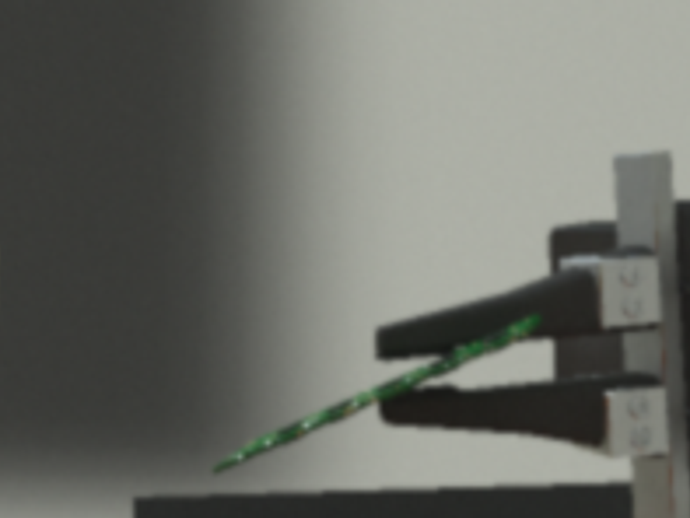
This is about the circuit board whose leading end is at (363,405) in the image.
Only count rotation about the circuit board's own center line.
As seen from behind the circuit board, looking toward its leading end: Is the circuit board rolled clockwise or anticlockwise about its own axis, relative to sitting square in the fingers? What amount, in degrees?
clockwise, 22 deg
